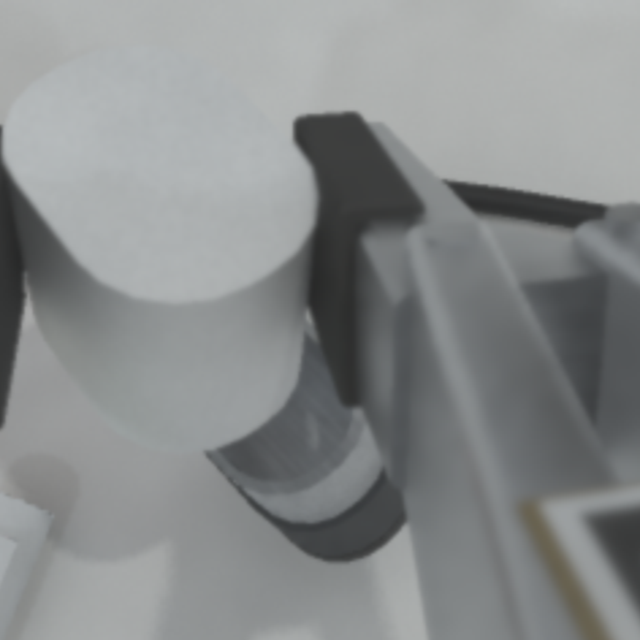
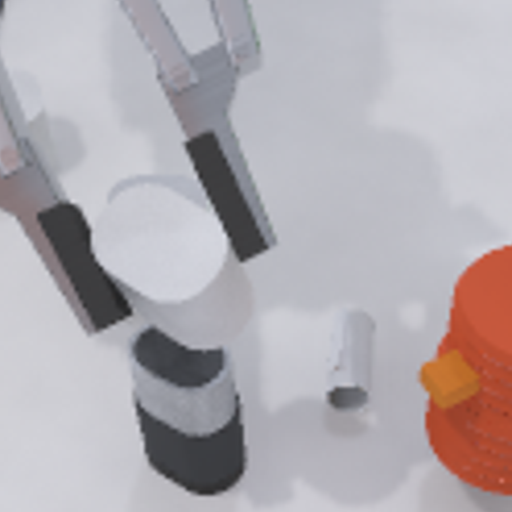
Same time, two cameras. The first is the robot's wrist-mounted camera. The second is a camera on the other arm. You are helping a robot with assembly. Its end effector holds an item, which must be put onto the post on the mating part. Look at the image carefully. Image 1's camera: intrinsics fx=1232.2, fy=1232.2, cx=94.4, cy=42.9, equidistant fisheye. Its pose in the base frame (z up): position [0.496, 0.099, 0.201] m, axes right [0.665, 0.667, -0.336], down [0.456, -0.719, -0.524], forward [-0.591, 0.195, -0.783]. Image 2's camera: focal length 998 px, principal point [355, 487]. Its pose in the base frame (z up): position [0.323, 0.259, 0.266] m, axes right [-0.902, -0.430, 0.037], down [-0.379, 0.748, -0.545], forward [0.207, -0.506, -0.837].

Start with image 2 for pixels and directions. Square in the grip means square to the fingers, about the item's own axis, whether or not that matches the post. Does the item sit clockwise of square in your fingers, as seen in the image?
No
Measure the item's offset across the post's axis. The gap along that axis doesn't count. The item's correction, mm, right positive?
-6.1 mm
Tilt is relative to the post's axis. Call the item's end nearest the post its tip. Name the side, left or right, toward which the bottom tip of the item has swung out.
right
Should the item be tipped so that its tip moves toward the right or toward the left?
Its tip should move toward the left.
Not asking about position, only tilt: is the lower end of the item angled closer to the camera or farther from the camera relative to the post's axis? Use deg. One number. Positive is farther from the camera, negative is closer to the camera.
15.8
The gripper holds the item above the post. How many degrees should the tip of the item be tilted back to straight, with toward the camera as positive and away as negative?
+15.8°
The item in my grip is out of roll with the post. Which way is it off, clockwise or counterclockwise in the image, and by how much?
Clockwise, by 3.3°.
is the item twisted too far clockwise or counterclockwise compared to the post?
clockwise
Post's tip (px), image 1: [258, 387]
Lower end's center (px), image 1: [163, 326]
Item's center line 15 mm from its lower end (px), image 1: [160, 247]
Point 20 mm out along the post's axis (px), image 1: [220, 338]
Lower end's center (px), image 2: [193, 296]
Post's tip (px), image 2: [179, 354]
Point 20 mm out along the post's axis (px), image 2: [170, 304]
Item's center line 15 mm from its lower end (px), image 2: [176, 269]
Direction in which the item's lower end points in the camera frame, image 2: [0.13, 0.26, 0.96]
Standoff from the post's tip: 22.5 mm
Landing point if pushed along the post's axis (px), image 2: [201, 353]
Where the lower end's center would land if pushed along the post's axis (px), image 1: [213, 382]
